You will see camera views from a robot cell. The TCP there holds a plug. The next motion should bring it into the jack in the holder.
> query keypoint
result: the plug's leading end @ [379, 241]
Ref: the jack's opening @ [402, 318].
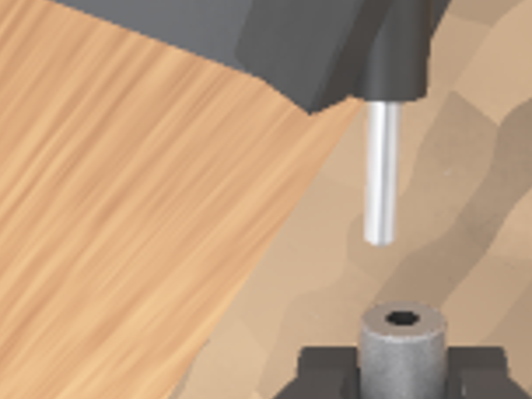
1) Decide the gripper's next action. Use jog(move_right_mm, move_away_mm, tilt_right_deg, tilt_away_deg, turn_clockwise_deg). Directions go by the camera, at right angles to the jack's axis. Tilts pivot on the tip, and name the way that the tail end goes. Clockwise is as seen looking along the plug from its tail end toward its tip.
jog(2.9, -0.3, -2, -1, 0)
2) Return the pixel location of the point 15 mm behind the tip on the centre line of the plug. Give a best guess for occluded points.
[384, 118]
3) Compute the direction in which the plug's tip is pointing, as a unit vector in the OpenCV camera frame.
[-0.05, 0.84, 0.54]
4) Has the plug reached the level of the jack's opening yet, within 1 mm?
no
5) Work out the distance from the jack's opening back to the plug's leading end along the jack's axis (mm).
10.2
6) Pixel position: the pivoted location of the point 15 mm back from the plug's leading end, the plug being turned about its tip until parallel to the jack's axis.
[378, 118]
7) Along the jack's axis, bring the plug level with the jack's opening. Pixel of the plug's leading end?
[380, 317]
